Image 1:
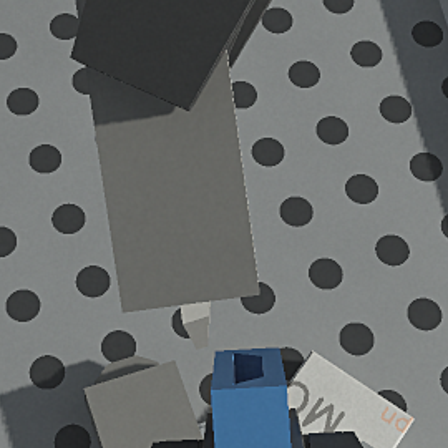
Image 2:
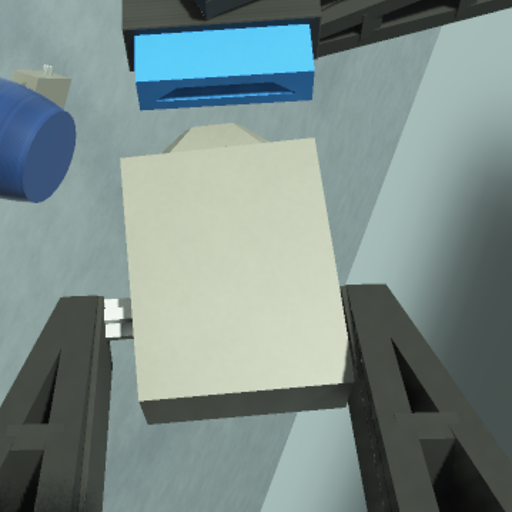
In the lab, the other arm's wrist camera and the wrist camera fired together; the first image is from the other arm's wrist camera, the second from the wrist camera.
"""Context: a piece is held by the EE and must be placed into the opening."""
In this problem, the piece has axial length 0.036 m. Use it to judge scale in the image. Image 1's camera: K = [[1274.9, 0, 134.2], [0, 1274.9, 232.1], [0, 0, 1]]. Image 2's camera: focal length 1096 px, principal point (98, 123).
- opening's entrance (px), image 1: (247, 366)
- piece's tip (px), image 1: (203, 341)
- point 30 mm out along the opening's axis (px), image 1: (227, 68)
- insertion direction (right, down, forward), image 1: [0.07, 1.00, 0.06]
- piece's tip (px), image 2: (212, 126)
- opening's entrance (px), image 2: (224, 91)
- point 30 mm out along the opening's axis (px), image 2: (239, 314)
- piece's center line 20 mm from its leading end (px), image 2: (230, 272)
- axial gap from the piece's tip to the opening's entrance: 3 mm
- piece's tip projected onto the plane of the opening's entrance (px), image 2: (211, 109)
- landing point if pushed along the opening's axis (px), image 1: (204, 366)
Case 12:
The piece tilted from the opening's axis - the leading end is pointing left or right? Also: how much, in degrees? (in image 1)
4 deg right
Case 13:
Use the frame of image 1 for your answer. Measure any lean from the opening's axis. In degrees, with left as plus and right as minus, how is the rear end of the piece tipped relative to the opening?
+4°
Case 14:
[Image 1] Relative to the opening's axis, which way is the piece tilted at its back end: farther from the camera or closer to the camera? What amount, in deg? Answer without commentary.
3 deg closer
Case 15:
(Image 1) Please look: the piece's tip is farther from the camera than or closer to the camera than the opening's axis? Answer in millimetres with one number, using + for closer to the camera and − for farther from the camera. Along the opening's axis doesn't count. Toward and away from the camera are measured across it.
-2
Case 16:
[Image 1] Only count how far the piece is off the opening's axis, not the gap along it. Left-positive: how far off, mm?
4 mm
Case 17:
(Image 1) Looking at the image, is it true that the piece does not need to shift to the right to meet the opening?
No
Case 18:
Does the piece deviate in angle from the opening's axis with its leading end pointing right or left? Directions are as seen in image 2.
left
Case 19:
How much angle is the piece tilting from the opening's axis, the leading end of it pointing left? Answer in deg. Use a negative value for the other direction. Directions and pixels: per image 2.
+3
